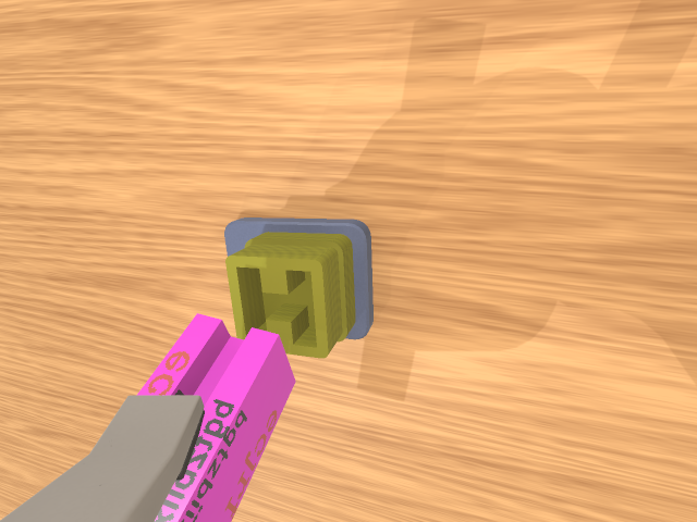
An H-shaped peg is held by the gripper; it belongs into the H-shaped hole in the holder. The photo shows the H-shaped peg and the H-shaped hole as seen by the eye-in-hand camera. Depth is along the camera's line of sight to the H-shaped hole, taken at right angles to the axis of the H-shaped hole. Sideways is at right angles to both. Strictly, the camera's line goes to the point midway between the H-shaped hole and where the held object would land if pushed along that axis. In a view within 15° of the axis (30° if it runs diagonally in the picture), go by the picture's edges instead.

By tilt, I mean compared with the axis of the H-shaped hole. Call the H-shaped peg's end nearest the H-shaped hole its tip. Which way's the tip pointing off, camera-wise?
Toward the camera.
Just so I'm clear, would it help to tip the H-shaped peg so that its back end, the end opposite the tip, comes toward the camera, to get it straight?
Yes
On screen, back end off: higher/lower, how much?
Lower, 16.1°
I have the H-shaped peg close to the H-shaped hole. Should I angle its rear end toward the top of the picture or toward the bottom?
Top
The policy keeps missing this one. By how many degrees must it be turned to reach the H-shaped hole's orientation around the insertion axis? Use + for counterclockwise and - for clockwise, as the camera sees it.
7.1°
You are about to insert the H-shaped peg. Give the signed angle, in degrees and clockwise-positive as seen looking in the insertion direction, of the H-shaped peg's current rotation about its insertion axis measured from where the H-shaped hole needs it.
+7.1°
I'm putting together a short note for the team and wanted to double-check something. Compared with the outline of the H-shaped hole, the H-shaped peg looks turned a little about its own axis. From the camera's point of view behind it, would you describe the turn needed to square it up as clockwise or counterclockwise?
Counterclockwise
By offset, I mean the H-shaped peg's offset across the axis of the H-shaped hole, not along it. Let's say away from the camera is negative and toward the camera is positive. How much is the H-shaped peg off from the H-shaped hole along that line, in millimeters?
-7.5 mm
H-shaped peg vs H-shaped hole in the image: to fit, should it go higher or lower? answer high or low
high
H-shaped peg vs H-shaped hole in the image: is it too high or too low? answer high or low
low
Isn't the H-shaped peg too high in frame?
No
